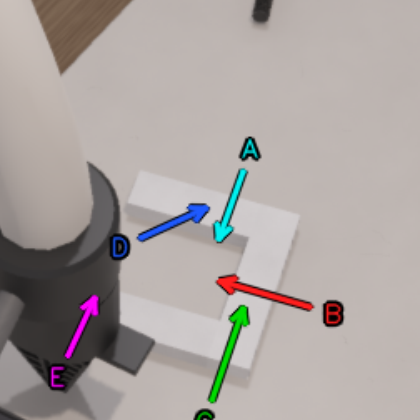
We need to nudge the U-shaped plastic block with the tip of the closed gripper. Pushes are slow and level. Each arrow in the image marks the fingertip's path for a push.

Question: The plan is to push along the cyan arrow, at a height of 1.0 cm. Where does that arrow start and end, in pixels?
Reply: From (243, 171) to (218, 238)

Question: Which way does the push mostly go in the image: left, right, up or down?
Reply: down

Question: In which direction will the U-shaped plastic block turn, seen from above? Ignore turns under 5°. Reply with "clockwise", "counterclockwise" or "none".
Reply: none
